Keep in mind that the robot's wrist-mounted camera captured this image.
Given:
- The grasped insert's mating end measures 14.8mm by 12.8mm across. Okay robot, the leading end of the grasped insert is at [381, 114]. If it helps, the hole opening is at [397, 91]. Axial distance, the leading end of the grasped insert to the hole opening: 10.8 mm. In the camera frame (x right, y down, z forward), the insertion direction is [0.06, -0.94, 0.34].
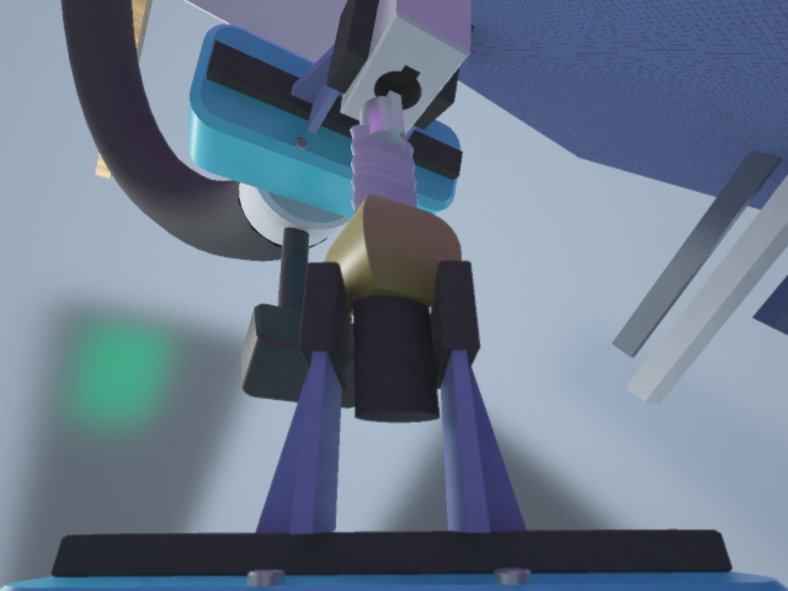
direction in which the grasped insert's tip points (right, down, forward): [-0.05, -0.90, 0.43]

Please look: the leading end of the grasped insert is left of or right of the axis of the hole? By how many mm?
left, 4.3 mm

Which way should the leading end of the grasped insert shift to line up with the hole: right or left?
right
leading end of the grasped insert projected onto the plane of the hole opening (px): [384, 86]

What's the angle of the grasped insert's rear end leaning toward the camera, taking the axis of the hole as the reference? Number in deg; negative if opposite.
5.8

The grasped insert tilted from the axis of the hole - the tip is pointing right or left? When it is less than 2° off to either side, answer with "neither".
left
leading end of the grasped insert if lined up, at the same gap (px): [395, 119]
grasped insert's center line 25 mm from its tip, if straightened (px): [374, 185]
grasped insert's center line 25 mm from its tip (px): [385, 180]
